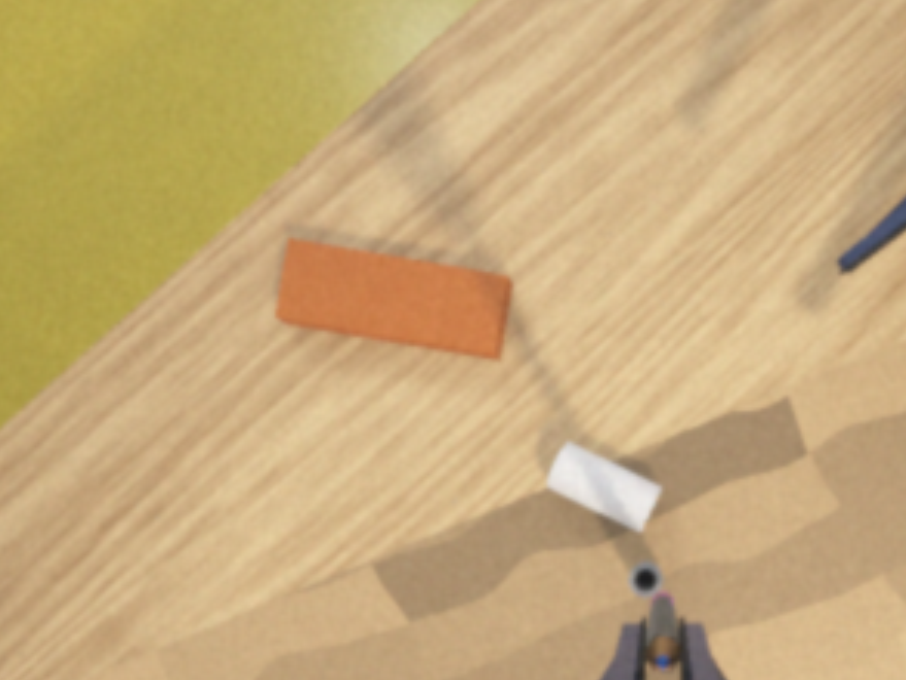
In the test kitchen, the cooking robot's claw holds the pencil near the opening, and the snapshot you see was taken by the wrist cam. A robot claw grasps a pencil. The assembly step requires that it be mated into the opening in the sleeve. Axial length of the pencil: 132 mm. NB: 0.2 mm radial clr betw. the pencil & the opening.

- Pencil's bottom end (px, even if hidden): (662, 602)
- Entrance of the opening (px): (645, 580)
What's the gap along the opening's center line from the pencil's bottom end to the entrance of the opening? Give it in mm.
Can't tell exactly from nearly end-on: roughly 0 to 26 mm. A side view would settle it.
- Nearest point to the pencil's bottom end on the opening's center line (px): (644, 581)
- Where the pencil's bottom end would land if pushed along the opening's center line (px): (662, 600)
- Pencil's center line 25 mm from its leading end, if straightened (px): (662, 609)
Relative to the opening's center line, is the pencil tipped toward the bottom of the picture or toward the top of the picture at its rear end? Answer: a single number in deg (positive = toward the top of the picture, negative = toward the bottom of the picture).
0
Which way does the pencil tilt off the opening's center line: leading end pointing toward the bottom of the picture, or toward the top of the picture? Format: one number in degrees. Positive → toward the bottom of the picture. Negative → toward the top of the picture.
0
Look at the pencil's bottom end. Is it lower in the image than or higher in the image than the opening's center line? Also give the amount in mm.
6.6 mm lower
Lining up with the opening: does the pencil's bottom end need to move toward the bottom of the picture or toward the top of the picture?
Up
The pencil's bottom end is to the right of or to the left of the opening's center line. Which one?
Right
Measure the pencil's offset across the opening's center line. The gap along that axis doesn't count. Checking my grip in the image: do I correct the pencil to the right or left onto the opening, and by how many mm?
Left, 5.7 mm
